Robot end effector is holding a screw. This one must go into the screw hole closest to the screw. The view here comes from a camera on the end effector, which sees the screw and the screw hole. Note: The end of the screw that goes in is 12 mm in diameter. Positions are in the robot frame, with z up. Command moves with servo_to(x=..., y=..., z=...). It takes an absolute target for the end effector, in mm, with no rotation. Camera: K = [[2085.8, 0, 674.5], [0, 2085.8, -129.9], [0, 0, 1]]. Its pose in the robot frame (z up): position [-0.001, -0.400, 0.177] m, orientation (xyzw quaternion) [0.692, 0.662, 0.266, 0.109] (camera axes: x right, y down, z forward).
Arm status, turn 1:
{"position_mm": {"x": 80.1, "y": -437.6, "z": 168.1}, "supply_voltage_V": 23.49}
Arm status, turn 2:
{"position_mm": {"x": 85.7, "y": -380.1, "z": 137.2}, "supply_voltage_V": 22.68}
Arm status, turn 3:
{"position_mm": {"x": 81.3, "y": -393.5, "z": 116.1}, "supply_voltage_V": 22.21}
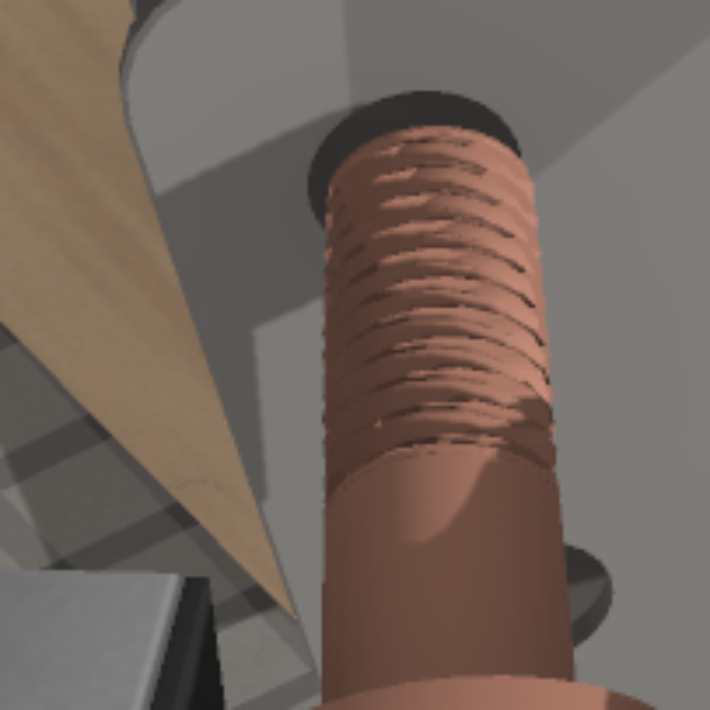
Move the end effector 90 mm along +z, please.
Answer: servo_to(x=81.3, y=-393.5, z=206.1)
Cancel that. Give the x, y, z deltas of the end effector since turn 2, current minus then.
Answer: {"x": -4.4, "y": -13.4, "z": -21.1}
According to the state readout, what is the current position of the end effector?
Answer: {"x": 81.3, "y": -393.5, "z": 116.1}
